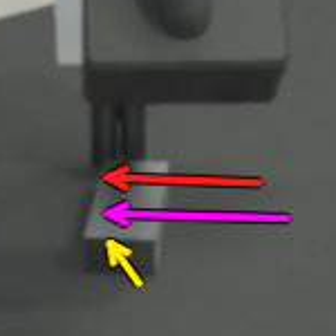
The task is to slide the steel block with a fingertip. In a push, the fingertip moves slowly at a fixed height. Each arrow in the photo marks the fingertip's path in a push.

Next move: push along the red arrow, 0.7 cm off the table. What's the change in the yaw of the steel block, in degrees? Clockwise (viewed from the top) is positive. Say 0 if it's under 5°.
-45
